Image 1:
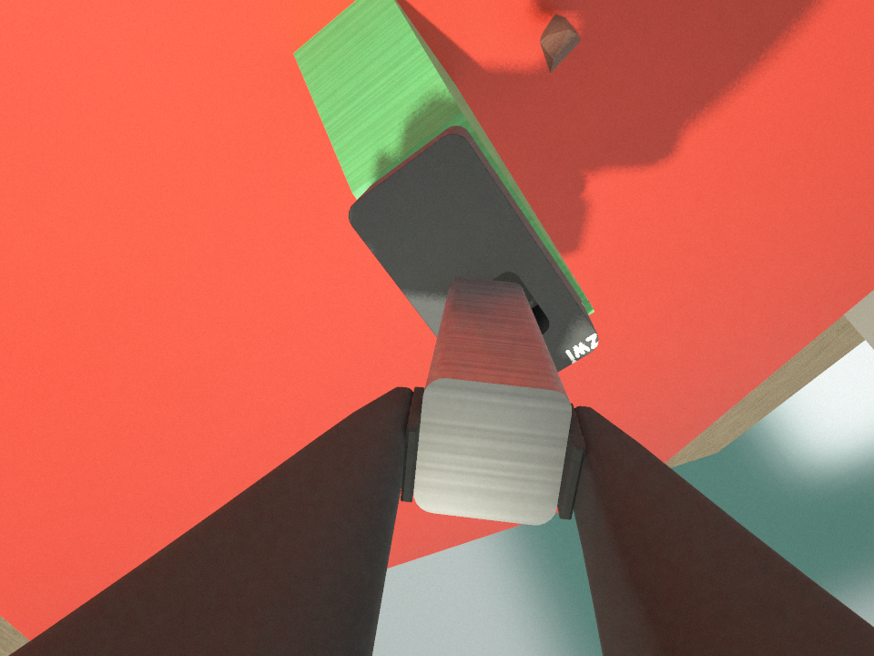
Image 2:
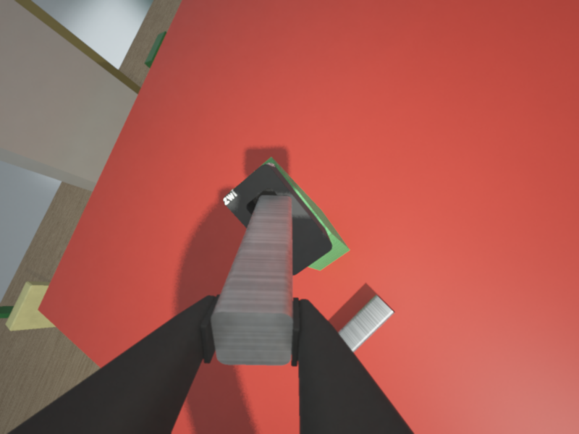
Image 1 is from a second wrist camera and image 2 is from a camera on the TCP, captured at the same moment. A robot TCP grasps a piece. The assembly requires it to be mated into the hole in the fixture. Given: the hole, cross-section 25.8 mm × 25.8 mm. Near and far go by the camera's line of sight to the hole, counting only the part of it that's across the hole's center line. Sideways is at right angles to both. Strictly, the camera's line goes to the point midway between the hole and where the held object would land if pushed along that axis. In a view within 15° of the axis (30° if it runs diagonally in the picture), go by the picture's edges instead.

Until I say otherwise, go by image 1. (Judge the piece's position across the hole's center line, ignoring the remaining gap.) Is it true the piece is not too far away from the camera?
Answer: Yes
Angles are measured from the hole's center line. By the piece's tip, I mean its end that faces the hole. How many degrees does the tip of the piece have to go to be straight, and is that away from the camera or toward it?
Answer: 8°, toward the camera
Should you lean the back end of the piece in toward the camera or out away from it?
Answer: away
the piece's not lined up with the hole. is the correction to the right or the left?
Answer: to the right
